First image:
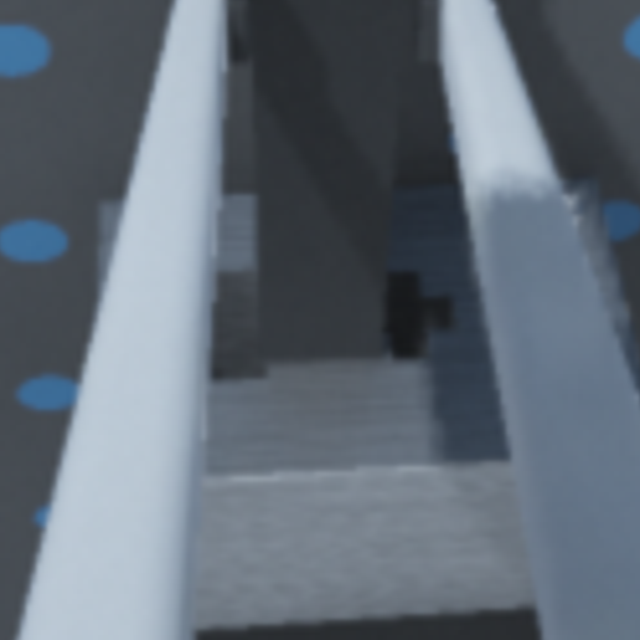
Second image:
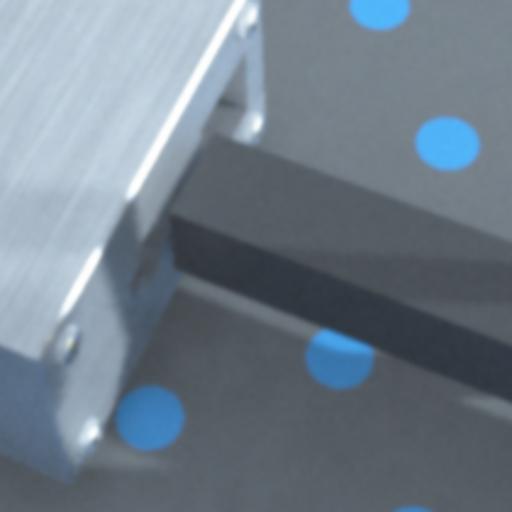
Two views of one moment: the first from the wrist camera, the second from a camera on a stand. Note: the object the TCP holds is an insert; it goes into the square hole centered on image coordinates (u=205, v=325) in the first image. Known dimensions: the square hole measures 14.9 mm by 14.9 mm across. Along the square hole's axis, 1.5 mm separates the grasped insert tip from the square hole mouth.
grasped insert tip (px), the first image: [318, 306]
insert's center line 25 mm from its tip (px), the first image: [321, 185]
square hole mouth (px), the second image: [225, 118]
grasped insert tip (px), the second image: [194, 201]
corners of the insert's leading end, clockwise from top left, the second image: [214, 132], [217, 190], [173, 269], [169, 212]
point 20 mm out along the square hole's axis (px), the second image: [353, 165]
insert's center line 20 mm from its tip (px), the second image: [325, 251]
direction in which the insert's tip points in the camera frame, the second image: [-0.89, -0.31, 0.32]
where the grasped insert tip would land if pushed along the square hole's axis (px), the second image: [184, 197]
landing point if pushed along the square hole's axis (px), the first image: [318, 313]
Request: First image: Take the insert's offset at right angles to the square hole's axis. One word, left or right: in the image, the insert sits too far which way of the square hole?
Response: right
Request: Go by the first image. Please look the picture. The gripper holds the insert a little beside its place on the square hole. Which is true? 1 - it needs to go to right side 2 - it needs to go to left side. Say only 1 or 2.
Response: 2
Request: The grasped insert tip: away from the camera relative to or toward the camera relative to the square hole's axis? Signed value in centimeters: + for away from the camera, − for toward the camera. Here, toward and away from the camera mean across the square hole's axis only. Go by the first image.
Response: +0.12
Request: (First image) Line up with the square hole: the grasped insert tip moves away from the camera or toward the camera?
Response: toward
